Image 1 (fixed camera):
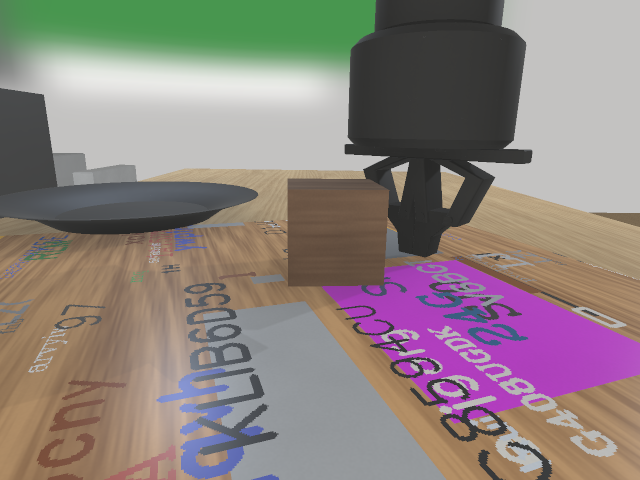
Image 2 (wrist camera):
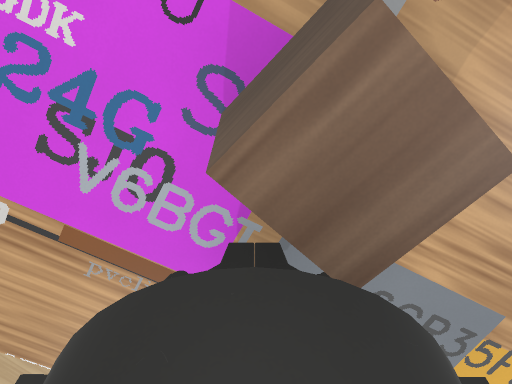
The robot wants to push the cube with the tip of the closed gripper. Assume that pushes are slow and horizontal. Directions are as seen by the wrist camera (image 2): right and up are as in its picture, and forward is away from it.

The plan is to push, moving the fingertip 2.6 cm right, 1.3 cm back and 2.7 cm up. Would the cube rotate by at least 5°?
Yes.

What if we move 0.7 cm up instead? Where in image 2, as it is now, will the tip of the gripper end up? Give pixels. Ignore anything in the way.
[254, 237]

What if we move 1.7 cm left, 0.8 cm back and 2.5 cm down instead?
[200, 345]
